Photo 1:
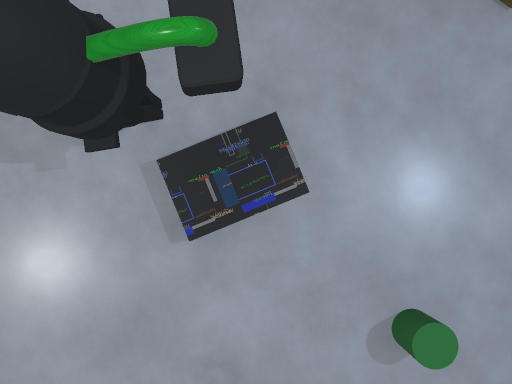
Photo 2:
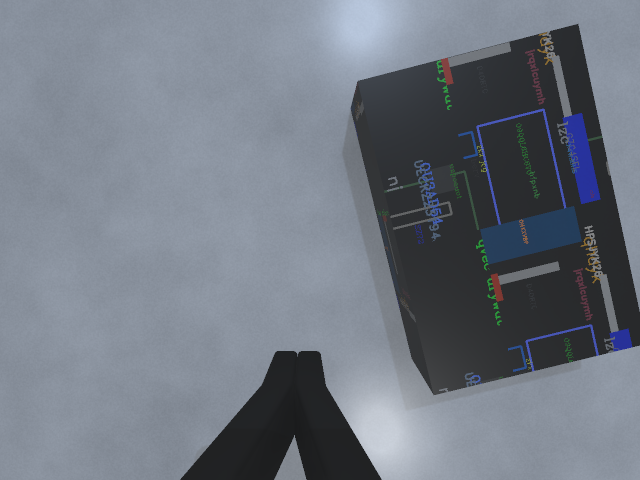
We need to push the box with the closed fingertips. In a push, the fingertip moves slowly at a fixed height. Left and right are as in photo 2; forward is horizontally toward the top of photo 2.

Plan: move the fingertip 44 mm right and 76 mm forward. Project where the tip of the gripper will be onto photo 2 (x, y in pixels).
(414, 181)

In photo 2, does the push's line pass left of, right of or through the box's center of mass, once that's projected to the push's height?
Left of it

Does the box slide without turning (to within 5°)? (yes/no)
no
